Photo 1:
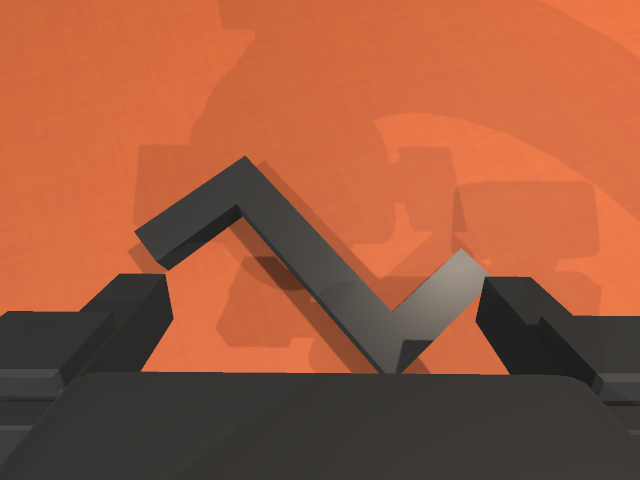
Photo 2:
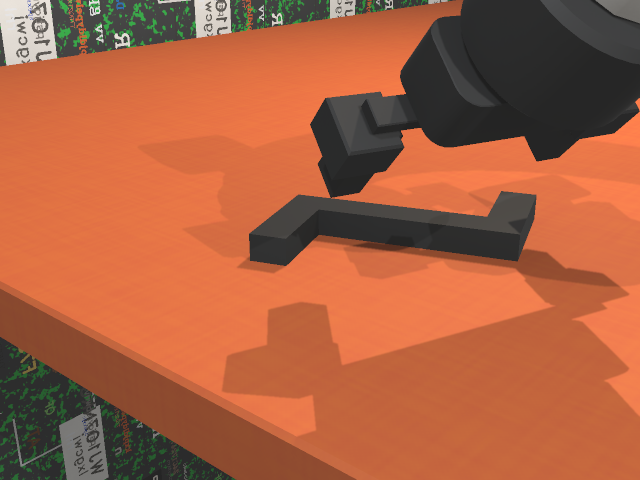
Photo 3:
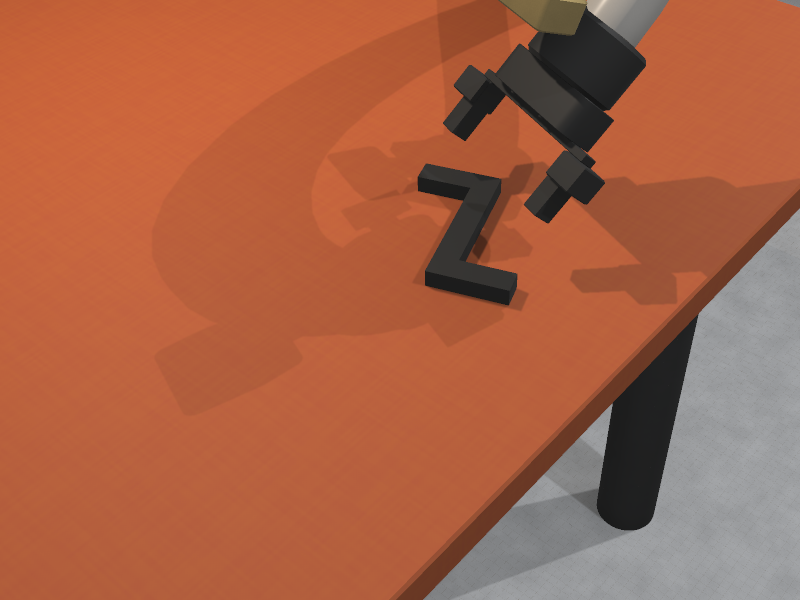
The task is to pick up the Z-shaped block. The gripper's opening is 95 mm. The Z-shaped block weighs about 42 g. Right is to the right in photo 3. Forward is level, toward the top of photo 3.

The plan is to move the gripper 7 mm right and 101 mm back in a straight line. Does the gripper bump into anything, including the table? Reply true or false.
false
